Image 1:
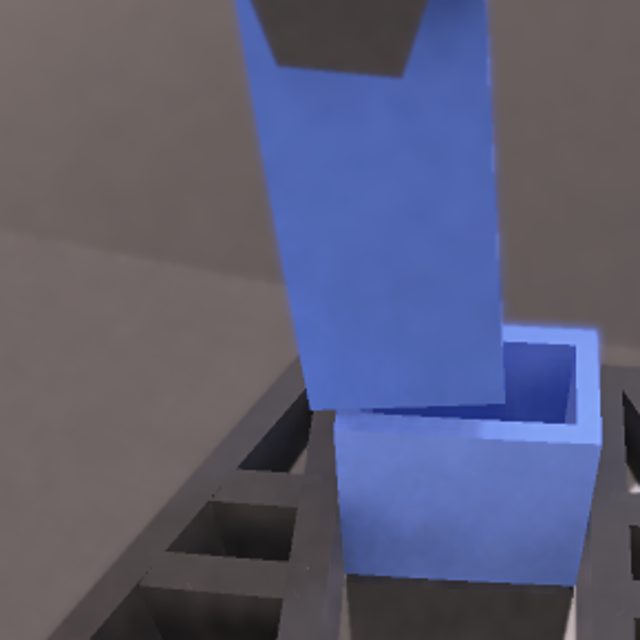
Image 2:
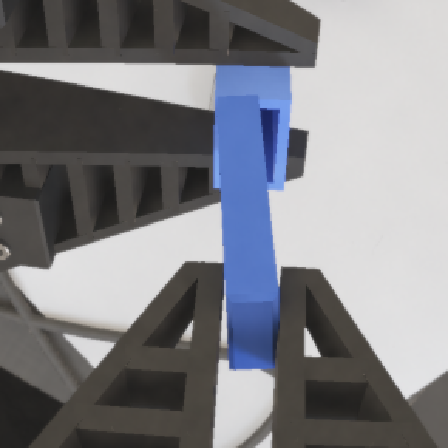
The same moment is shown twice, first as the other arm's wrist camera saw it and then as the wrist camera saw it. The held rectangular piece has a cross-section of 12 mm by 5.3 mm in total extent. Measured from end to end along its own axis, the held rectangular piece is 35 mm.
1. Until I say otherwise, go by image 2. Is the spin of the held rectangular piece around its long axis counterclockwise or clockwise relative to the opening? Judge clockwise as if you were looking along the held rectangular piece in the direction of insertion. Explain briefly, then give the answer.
Across its tip, its midline runs from (222, 131) to (253, 130)
Matched to the opening, that would run from (222, 130) to (253, 130)
So it's rolled about 2° counterclockwise
Final answer: counterclockwise

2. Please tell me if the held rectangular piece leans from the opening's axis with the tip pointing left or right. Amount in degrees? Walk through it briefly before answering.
Tip at (238, 130)
30 mm back along its center line: (250, 301)
If it were straight, that would be at (233, 317)
The difference has a component of 16.6 px right
At about 9.35 px/mm, that's 16.6 / 9.35 = 1.8 mm
Its tail end leans asin(1.8 / 30) = 3° that way, so its tip points left
Final answer: left, 3 deg

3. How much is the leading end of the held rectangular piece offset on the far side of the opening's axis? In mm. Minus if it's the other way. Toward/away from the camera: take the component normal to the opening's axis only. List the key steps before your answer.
Image 2: tip at (238, 130), opening at (250, 146)
Image 1: tip at (409, 384), opening at (471, 378)
Let g be the gap along the axis, d the offset away from image 2's camera, and s the offset to the right in image 2
s ≈ -1.8 mm
In image 2 it looks -2.1 mm out along the axis: 0.68 g + 0.73 d + 0.01 s = -2.1
In image 1 it looks -3.8 mm across the axis (right is positive): 1.0 d - 0.02 s = -3.8
Solving: g = 1.1 mm, d = -3.8 mm
Final answer: -3.8

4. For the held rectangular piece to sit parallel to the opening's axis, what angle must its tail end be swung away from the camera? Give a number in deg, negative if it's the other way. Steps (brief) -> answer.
If it were straight, the held rectangular piece would be seen about 42° from end-on
It's seen about 37° from end-on
Its tail end leans 42 - 37 = 5° closer to the camera, so its tip points farther from the camera
Final answer: 5

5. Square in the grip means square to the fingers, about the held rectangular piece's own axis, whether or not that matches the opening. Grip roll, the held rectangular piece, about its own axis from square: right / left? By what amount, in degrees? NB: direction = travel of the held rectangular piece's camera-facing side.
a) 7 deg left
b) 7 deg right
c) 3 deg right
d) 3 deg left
d

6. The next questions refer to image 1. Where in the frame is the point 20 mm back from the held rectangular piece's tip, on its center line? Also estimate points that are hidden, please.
(378, 115)

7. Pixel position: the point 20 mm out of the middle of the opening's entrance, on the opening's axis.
(484, 129)

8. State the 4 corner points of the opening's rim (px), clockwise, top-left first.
(370, 333), (575, 345), (577, 424), (360, 412)

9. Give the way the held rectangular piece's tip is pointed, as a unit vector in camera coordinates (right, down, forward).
[0.04, 0.77, 0.63]

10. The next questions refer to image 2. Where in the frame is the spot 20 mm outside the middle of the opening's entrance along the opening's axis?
(249, 260)

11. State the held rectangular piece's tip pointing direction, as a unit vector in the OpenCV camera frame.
[-0.07, -0.67, 0.74]

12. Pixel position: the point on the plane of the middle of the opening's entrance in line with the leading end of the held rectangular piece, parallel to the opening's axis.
(238, 124)

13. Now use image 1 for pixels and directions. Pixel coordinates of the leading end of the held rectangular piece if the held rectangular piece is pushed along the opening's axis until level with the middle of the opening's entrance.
(409, 396)
